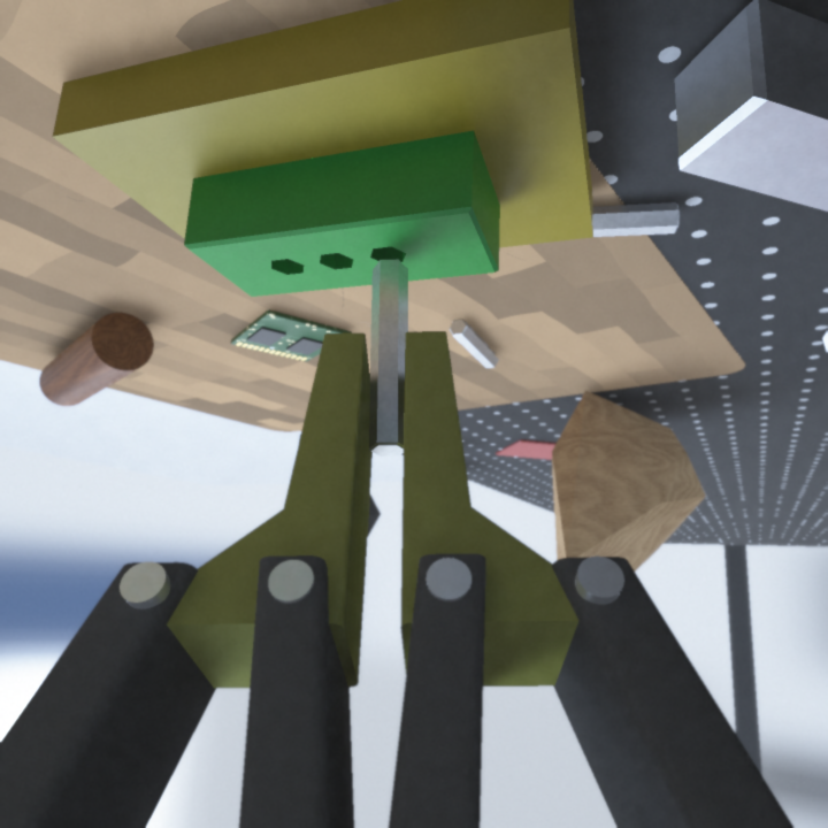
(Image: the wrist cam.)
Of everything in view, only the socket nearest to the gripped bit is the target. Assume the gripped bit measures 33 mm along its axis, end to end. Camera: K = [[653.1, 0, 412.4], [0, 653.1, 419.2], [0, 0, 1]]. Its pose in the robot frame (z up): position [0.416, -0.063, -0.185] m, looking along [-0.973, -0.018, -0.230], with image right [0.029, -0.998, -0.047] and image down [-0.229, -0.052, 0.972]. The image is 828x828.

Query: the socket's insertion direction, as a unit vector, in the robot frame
[0.00, 0.00, -1.00]
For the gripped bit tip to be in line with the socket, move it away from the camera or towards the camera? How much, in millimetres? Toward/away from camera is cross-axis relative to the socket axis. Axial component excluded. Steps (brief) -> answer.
Tip at (390, 267), socket at (388, 255)
Gap along the axis ≈ 2.1 mm
Pushed straight in, it lands at (391, 256)
Its miss has a component of 0.7 px away from the camera
Scale that way ≈ 2.77 px/mm
Offset = 0.7 / 2.77 = 0.3 mm
Answer: Towards, 0.3 mm
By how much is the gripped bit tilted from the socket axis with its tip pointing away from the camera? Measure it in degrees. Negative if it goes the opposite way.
11
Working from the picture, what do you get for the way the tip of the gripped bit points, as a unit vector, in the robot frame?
[-0.18, 0.05, -0.98]
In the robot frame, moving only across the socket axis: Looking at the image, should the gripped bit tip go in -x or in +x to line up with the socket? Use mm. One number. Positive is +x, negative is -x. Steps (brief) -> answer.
Move right ≈ -0.5 mm, along [-0.03, -1.00, 0.00]
Move away from the camera ≈ -0.2 mm, along [-1.00, 0.03, 0.00]
x: -0.5 × -0.03 + -0.2 × -1.0 = 0.2 mm
Answer: 0.2
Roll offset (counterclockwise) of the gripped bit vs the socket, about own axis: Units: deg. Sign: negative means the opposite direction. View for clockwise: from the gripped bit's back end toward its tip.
-16
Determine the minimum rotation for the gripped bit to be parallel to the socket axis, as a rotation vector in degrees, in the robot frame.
[-3, -11, 0]
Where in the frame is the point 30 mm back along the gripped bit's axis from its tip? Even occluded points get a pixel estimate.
(388, 430)
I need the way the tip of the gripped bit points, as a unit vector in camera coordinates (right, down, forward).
[-0.01, -0.91, 0.40]
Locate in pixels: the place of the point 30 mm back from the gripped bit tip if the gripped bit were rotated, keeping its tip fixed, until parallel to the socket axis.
(380, 441)
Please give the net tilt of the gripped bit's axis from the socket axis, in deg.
11°
